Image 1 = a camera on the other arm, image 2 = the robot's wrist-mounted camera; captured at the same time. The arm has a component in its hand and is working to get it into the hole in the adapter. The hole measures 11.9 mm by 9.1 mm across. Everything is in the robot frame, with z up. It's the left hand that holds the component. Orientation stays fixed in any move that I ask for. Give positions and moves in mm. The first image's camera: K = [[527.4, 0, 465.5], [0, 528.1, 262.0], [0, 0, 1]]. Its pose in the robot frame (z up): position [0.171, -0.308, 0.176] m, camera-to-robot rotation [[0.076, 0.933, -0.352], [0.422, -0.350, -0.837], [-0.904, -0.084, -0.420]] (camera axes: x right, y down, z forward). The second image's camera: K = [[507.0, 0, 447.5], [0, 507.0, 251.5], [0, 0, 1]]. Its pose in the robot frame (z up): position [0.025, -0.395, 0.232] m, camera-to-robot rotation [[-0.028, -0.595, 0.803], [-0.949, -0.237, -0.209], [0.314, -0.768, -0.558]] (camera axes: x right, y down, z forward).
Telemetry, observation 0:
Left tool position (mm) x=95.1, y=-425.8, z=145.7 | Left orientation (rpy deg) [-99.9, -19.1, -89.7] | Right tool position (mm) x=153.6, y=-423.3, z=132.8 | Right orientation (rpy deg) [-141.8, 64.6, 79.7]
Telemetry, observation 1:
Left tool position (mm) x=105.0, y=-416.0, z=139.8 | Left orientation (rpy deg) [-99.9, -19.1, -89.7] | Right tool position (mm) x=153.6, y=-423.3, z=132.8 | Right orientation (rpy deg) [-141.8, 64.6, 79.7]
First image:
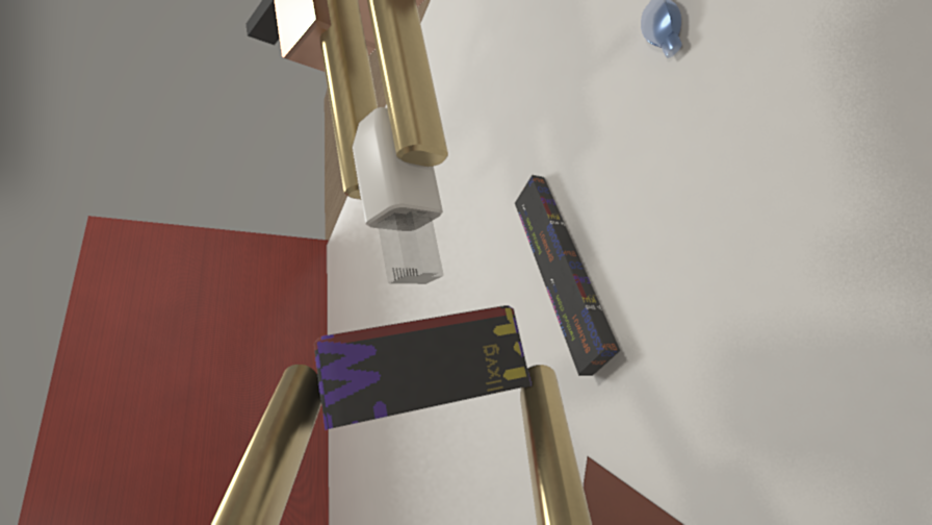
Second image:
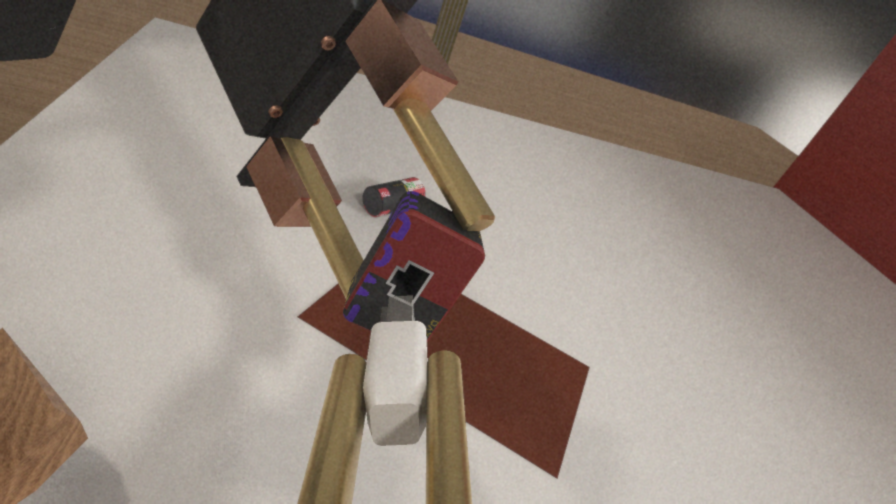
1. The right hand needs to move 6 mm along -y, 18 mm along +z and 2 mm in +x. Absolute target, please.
x=155.6, y=-429.3, z=150.8
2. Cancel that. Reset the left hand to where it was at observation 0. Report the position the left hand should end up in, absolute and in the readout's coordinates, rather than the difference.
x=95.1, y=-425.8, z=145.7
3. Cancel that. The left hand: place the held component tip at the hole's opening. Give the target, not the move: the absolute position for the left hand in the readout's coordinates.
x=116.5, y=-417.6, z=141.4
